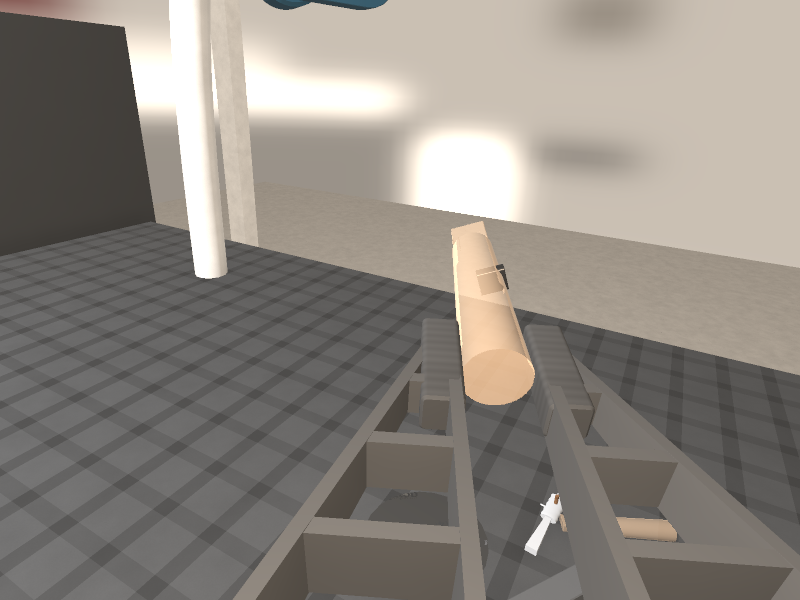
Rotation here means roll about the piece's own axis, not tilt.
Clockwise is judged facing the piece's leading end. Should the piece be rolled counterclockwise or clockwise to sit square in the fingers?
counterclockwise
